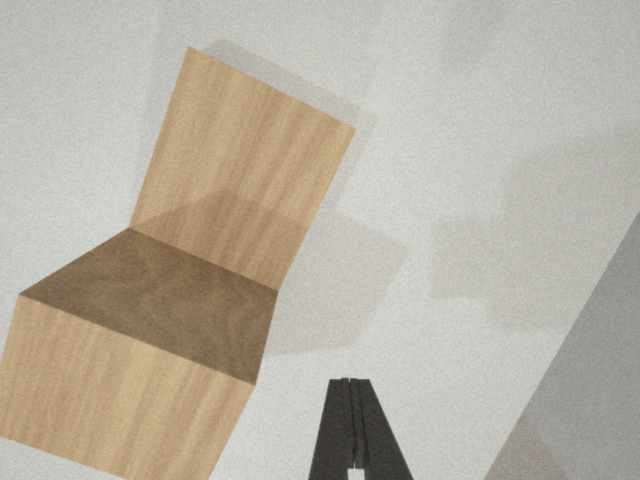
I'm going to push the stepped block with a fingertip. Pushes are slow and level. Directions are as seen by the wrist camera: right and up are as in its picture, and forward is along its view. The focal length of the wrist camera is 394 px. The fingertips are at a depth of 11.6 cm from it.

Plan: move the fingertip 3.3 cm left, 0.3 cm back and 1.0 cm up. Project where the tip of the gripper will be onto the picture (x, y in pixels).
[234, 359]

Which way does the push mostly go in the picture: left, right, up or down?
left

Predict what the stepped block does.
It slides along with almost no turn.

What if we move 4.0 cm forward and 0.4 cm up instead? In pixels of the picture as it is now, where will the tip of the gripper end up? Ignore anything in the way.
[341, 340]

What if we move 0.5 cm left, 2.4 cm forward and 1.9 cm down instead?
[328, 418]

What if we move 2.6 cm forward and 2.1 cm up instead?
[343, 302]

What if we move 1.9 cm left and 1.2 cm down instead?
[284, 431]
